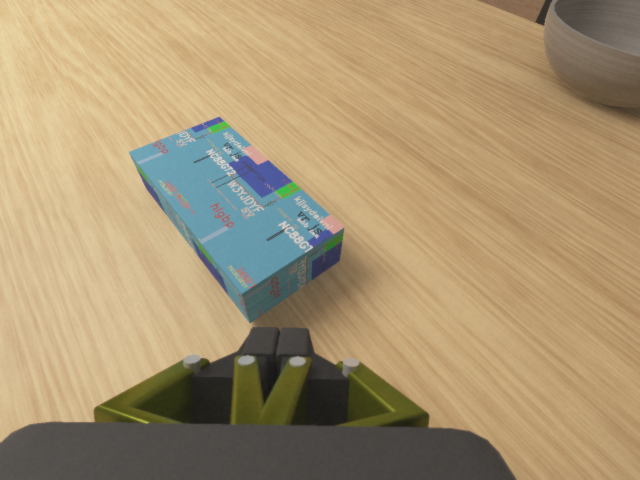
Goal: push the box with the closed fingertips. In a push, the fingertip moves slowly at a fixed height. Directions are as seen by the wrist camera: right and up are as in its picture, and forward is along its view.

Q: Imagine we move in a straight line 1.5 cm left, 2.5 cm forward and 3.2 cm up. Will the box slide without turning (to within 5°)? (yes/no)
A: yes

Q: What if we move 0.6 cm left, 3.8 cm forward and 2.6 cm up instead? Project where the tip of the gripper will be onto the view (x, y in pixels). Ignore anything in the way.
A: (276, 273)

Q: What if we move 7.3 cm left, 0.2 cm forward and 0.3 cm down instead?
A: (76, 364)
